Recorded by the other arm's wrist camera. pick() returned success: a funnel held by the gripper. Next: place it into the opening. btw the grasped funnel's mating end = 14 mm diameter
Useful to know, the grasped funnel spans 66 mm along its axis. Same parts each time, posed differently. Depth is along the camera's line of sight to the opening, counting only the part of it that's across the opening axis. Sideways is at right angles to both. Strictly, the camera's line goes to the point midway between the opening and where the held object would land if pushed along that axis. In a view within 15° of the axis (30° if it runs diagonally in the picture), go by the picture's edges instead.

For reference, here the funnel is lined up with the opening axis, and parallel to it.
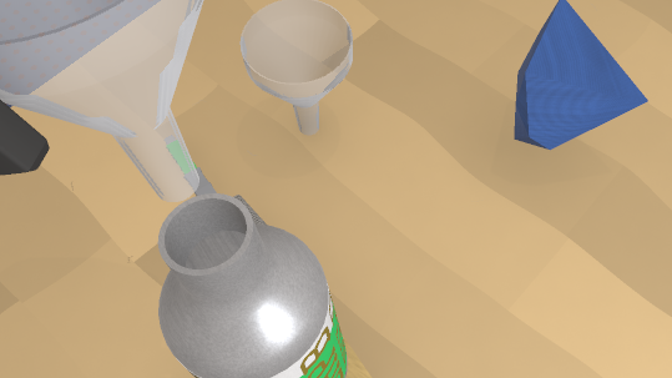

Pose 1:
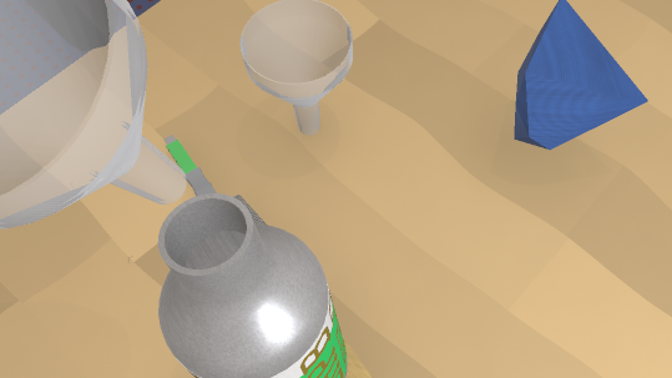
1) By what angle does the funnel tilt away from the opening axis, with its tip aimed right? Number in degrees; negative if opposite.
14

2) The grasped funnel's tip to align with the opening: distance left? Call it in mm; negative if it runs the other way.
-2.4

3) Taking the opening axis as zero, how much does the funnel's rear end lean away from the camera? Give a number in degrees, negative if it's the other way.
-13

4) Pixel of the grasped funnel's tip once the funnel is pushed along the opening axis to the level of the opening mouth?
(189, 221)

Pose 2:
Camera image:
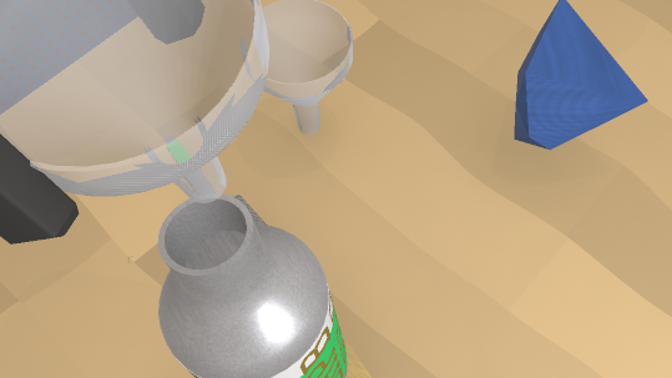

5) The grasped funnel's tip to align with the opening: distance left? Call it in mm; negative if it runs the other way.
6.2

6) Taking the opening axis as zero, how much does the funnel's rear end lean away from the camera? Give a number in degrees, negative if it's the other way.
-15

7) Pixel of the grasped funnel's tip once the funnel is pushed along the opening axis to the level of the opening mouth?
(225, 223)
